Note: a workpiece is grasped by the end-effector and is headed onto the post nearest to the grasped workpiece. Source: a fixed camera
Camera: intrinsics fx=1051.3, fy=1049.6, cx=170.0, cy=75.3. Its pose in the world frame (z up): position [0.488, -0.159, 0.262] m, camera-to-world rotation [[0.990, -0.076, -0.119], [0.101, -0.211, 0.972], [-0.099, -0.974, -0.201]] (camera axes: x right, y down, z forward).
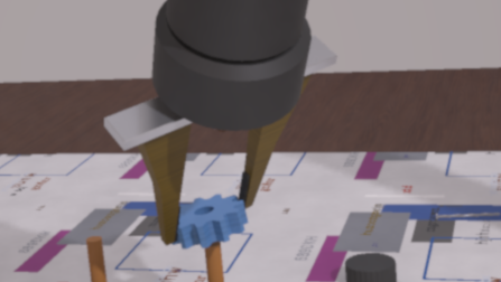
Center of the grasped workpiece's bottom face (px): (209, 231)
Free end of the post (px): (212, 243)
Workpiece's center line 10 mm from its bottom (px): (204, 213)
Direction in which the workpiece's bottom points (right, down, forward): [0.25, 0.94, 0.23]
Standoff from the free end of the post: 9 mm
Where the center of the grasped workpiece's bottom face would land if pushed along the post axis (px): (210, 246)
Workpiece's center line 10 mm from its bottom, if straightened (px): (207, 213)

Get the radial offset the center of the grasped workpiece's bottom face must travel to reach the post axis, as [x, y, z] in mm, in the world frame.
[0.6, 3.7, 0.0]

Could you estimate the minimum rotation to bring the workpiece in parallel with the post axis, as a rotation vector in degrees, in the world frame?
[-3, 8, 0]

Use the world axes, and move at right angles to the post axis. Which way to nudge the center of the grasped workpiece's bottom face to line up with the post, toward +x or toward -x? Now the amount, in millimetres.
1 mm +x
